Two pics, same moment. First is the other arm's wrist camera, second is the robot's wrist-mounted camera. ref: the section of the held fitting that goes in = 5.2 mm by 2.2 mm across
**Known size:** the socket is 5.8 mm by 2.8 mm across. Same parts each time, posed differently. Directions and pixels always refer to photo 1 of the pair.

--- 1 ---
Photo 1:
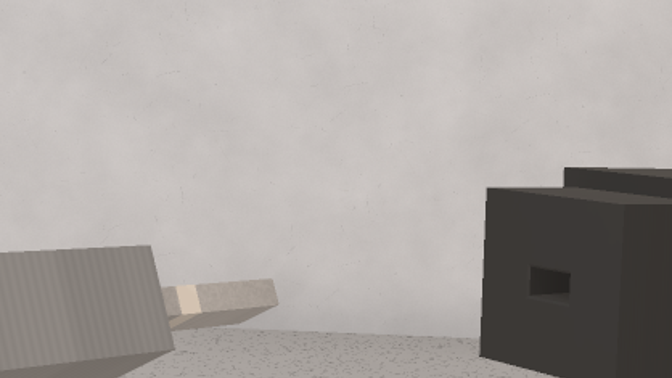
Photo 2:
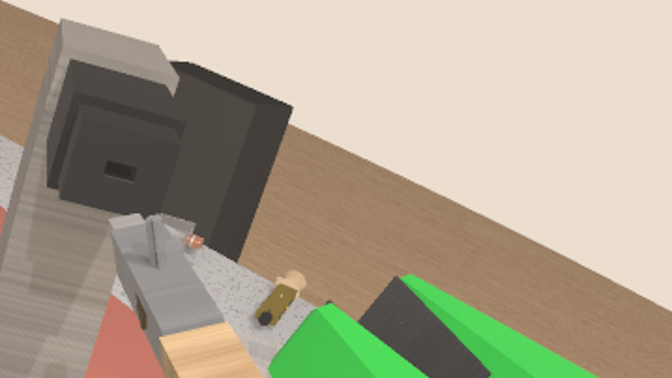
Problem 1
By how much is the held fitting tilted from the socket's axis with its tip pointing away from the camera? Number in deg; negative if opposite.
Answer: +8
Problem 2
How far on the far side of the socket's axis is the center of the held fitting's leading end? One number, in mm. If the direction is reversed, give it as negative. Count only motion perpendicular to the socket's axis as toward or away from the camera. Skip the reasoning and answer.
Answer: +1.4
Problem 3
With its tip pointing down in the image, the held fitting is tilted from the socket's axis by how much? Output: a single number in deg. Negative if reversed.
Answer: -1
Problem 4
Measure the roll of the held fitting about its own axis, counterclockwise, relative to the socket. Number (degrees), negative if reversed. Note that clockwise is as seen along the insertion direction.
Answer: +24
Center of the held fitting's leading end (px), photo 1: (257, 301)
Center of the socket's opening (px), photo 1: (547, 285)
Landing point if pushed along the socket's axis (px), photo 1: (537, 282)

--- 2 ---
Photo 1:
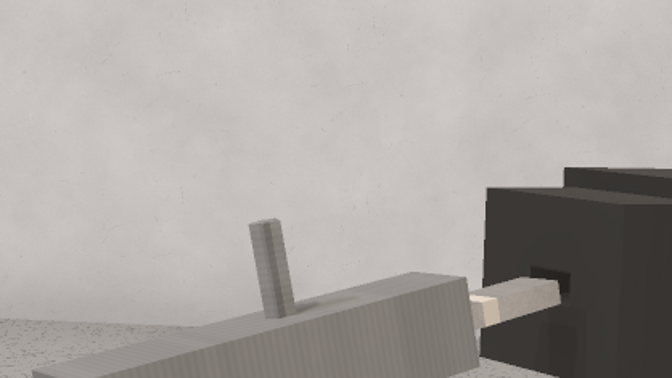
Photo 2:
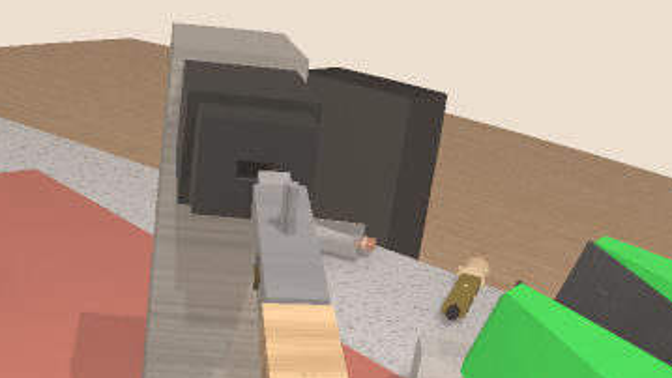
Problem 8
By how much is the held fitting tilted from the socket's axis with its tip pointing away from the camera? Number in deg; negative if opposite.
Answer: -3
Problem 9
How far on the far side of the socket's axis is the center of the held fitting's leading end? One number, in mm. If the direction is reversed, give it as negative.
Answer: -2.7
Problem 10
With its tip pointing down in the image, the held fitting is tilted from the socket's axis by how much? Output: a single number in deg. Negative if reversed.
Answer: -10
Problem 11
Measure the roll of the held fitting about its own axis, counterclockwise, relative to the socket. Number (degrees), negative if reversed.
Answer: +4
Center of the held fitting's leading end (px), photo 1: (542, 289)
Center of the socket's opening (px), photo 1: (547, 285)
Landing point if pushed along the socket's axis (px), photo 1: (566, 288)
